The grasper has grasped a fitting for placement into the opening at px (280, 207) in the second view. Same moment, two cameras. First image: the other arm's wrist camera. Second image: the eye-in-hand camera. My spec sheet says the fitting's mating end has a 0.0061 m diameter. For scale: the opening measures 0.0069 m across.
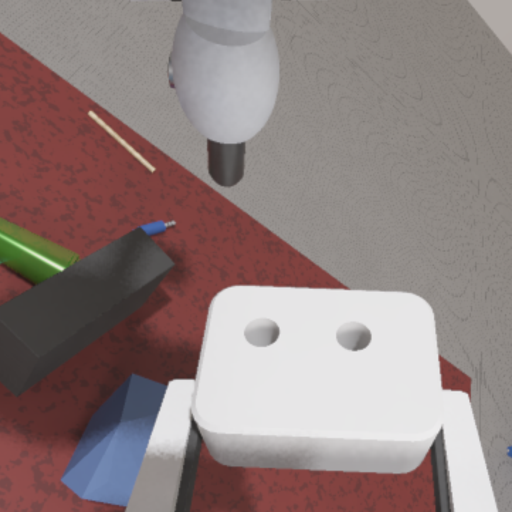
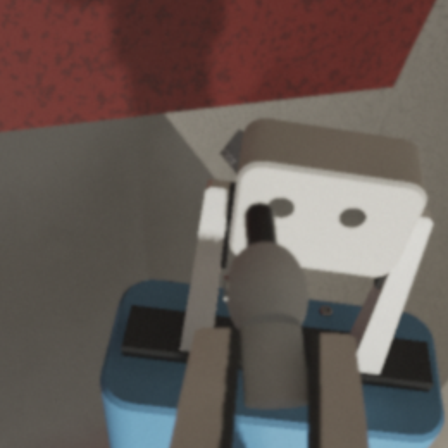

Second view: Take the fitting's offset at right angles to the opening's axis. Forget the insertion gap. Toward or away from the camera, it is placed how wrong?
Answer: Too much toward the camera
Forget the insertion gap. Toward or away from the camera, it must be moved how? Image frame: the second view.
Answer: Away from the camera
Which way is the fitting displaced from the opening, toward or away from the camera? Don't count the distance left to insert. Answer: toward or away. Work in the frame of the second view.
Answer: toward
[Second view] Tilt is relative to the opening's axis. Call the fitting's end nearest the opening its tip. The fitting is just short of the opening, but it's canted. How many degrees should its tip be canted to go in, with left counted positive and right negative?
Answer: -8°
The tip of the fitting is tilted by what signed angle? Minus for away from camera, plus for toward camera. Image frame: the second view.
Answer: +7°
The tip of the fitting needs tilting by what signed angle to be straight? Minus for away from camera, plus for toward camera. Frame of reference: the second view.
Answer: -7°
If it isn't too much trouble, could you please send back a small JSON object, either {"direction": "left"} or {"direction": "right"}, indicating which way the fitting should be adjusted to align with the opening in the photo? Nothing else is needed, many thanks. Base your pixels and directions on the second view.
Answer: {"direction": "right"}
